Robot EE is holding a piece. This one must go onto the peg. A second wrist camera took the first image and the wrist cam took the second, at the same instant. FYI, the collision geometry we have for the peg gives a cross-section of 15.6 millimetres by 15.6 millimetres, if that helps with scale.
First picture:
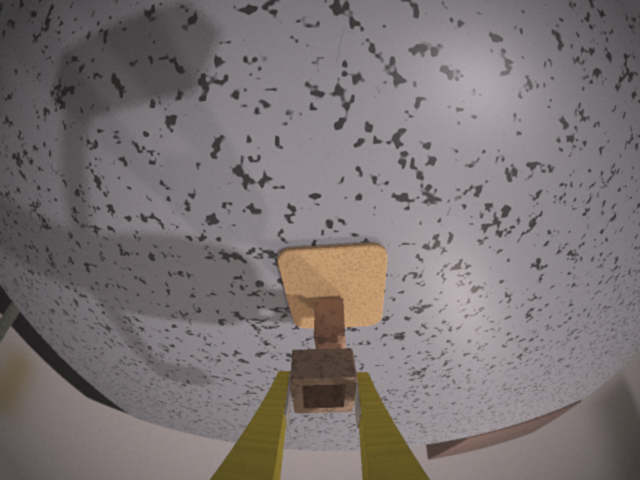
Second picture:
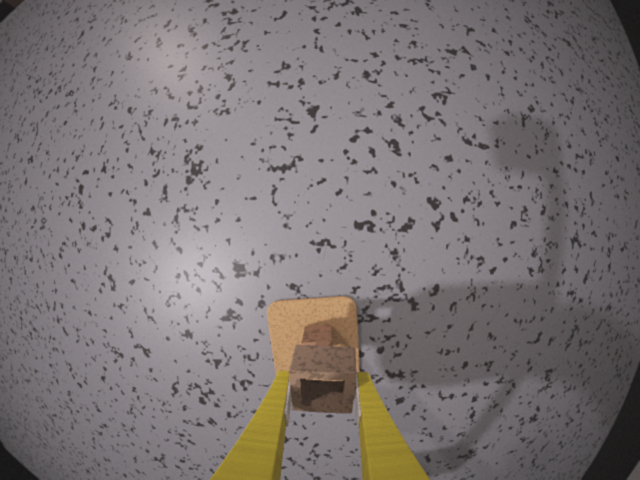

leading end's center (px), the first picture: (322, 368)
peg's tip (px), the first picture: (330, 348)
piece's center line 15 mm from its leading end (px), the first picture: (323, 392)
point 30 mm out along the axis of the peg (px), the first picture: (330, 402)
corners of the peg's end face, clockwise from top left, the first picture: (317, 342), (341, 341), (342, 353), (320, 353)
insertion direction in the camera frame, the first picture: [0.01, -0.61, 0.79]
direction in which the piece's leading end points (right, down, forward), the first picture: [-0.04, -0.41, 0.91]
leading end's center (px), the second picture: (324, 367)
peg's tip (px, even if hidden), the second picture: (317, 356)
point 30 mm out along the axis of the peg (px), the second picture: (315, 387)
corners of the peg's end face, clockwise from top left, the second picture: (305, 347), (327, 346), (329, 365), (307, 366)
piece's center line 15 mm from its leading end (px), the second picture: (322, 389)
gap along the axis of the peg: 11.7 mm
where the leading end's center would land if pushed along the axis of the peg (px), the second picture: (324, 356)
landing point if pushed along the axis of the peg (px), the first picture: (322, 348)

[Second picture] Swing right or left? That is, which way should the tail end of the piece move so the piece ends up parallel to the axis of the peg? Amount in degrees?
right, 3°

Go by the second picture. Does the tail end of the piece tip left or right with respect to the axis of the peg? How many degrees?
left, 3°

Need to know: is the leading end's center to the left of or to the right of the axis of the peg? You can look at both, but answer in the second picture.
right

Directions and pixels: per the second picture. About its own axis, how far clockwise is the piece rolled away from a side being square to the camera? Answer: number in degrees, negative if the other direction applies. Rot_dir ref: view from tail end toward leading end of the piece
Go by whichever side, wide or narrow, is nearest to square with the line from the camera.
-3

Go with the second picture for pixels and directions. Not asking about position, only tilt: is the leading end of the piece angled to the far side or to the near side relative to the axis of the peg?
near side

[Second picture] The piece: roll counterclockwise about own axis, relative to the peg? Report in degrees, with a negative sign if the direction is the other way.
-5

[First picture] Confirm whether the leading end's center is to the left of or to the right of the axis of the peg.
left

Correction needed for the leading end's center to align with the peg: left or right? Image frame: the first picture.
right
